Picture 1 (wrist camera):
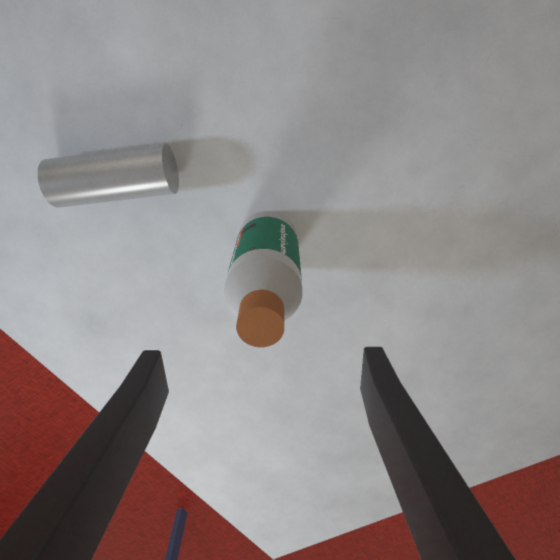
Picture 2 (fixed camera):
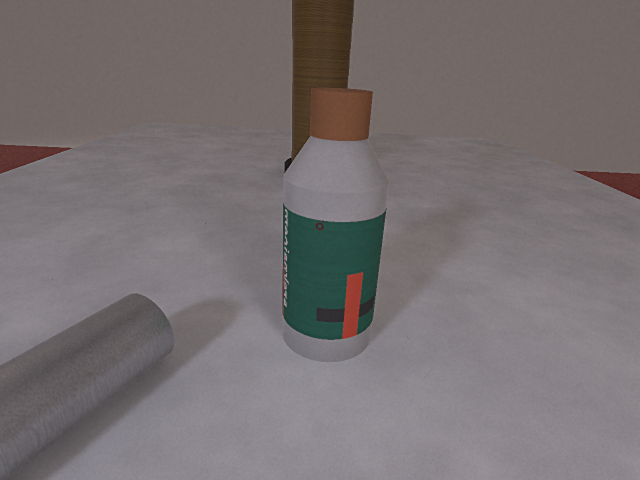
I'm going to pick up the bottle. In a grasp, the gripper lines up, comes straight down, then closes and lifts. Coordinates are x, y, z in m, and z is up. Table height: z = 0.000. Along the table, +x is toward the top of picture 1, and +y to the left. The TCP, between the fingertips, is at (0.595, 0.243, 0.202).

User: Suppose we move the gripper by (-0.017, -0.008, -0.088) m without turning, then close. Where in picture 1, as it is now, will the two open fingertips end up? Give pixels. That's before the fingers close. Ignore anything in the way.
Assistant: (218, 298) and (346, 296)

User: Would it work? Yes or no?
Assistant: Yes

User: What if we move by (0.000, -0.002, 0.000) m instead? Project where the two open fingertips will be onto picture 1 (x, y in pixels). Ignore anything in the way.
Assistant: (170, 372) and (367, 369)

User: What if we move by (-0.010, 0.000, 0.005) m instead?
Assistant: (165, 399) and (361, 396)

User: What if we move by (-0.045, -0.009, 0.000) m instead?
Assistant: (199, 450) and (373, 448)

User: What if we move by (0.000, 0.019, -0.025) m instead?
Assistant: (137, 335) and (309, 332)

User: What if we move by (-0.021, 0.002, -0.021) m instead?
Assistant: (177, 377) and (344, 375)

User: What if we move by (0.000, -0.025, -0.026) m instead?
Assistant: (235, 334) and (407, 331)

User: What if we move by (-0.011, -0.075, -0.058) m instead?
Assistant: (335, 317) and (480, 314)

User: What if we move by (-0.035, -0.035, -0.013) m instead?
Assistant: (256, 412) and (424, 410)
